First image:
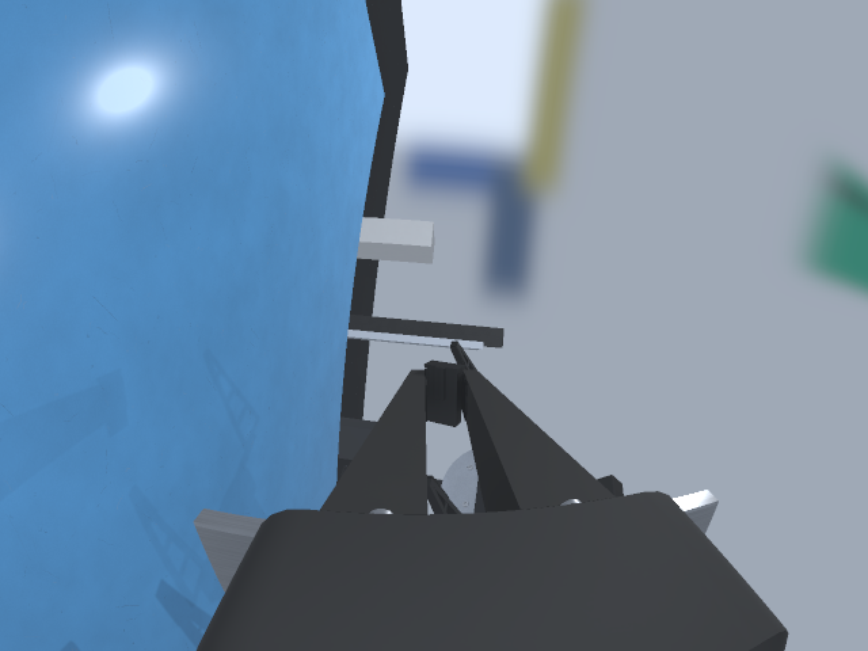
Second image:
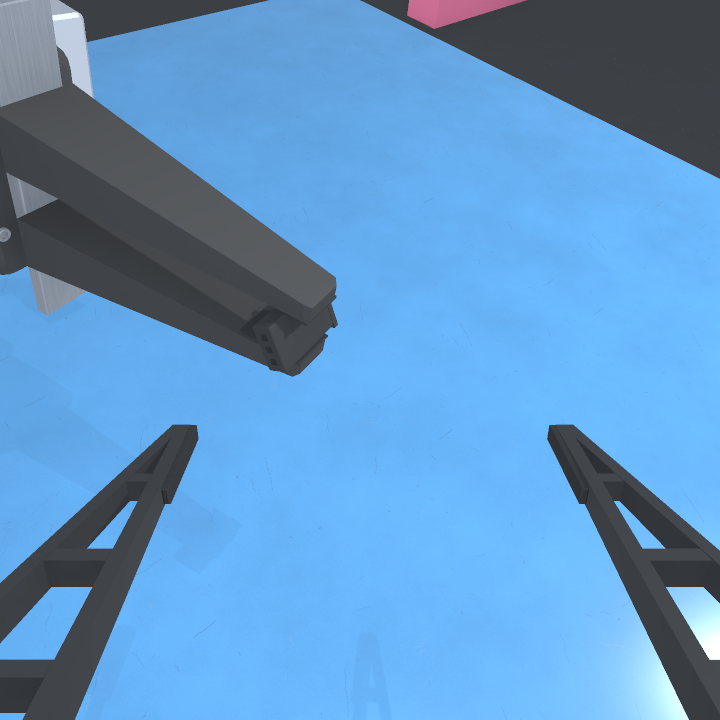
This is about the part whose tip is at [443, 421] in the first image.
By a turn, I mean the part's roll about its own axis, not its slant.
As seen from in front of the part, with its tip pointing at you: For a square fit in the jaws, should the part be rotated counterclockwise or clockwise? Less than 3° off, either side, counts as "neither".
clockwise
